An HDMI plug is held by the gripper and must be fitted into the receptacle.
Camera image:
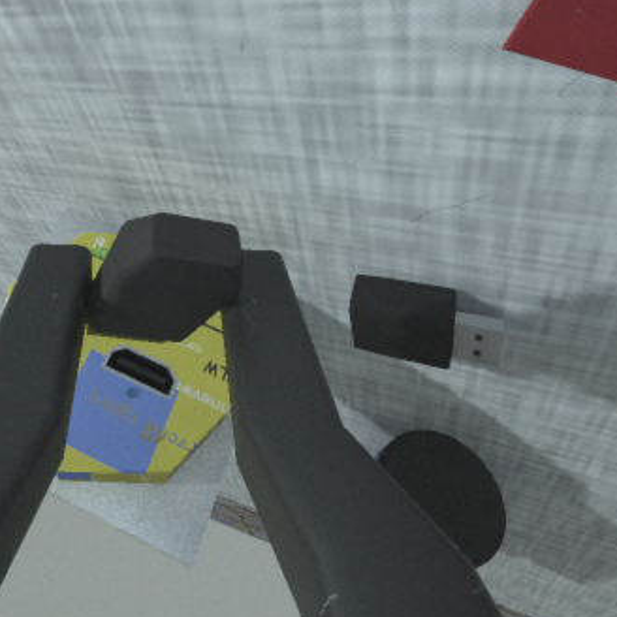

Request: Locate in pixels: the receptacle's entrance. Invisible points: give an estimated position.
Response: (141, 369)
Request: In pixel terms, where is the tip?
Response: (126, 326)
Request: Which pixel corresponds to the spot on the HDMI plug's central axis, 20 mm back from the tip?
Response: (156, 289)
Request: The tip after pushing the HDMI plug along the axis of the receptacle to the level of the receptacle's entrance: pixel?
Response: (118, 372)
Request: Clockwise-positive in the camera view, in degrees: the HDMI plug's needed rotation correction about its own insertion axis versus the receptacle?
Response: 22°
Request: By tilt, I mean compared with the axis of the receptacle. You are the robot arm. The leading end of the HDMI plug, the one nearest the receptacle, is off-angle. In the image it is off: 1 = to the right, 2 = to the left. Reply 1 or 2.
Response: 2
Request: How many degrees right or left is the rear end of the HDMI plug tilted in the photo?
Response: 10° right.
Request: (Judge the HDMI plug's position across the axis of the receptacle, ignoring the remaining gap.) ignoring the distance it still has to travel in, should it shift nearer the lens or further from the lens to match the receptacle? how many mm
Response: further from the lens, 2 mm
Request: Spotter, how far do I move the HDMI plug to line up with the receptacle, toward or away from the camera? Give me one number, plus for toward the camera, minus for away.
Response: -2 mm
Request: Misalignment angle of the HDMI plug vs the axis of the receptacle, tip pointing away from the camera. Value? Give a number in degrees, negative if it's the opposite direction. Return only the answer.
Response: 4
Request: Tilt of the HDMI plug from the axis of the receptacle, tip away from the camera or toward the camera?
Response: Away
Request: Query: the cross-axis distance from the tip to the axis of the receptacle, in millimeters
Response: 5
